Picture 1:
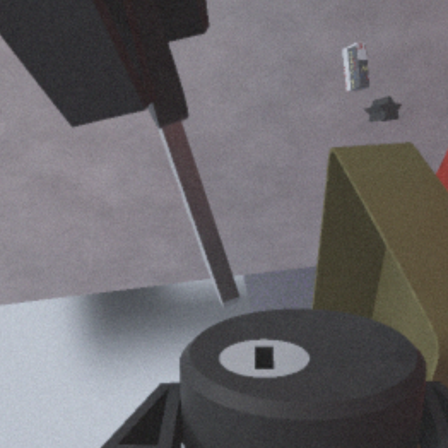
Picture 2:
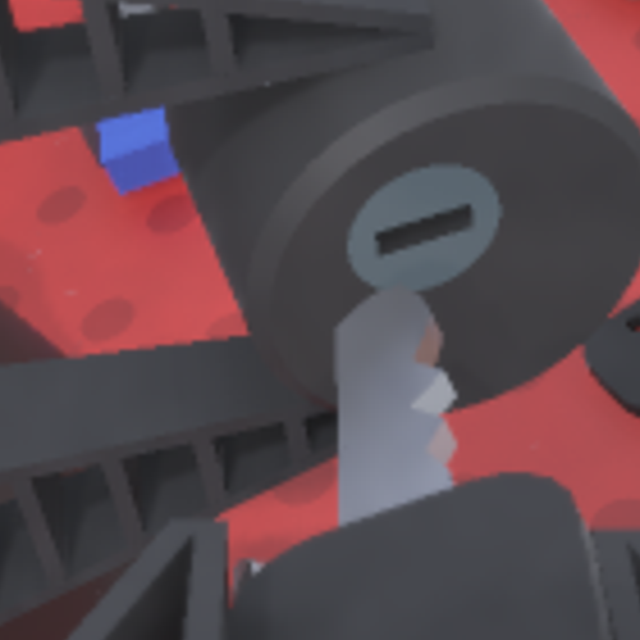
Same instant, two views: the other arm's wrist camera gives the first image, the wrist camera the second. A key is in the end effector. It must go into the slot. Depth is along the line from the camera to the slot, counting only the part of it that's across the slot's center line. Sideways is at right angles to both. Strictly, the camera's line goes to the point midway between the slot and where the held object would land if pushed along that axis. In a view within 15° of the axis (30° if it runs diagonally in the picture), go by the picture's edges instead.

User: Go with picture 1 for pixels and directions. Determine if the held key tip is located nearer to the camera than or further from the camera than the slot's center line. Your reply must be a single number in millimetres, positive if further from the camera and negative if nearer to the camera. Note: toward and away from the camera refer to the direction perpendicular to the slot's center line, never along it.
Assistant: -7

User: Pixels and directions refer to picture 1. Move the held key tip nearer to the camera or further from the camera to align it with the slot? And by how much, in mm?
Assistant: Further, 7 mm

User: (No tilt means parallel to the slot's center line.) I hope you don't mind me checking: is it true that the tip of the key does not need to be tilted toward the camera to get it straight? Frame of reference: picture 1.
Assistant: No

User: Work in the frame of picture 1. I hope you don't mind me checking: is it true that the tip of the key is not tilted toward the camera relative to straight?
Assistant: Yes

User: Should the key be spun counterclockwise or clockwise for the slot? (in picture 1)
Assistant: Clockwise

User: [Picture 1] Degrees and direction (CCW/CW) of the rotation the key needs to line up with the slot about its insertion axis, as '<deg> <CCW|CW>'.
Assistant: 15 CW

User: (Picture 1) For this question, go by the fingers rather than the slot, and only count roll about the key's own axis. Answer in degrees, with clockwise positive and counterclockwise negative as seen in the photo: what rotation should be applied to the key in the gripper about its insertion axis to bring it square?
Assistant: +26°

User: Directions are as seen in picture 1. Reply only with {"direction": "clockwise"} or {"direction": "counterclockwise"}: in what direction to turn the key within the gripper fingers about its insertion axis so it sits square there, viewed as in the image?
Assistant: {"direction": "clockwise"}

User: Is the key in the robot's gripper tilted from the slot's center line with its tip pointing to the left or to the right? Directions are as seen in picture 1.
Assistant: Right

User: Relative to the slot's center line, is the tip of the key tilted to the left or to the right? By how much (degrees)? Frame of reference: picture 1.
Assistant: Right, 15°

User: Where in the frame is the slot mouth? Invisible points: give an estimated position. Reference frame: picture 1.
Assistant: (264, 357)

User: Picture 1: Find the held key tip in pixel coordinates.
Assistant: (229, 300)

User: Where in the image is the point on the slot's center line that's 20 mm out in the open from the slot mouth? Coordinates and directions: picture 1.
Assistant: (264, 240)

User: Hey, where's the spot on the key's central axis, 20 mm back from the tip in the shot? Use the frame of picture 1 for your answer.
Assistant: (189, 183)

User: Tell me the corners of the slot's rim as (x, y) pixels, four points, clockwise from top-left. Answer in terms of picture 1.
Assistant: (255, 346), (273, 346), (274, 370), (254, 370)

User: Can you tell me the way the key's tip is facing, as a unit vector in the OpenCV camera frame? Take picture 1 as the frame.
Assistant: [0.25, 0.79, 0.56]

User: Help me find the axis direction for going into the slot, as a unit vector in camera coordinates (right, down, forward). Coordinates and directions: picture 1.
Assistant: [0.00, 0.95, 0.32]

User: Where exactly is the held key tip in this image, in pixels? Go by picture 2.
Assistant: (391, 301)

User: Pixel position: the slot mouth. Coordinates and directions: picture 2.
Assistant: (424, 229)

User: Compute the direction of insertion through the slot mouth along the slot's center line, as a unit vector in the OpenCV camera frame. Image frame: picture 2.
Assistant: [-0.30, -0.64, 0.71]

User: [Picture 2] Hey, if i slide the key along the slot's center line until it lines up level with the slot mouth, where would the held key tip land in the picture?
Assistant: (343, 210)

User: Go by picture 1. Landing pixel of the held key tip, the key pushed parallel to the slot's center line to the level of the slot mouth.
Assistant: (230, 377)

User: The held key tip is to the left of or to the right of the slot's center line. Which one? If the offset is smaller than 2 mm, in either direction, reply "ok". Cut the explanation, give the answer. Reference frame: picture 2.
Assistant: Left

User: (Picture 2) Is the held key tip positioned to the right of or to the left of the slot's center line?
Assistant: Left
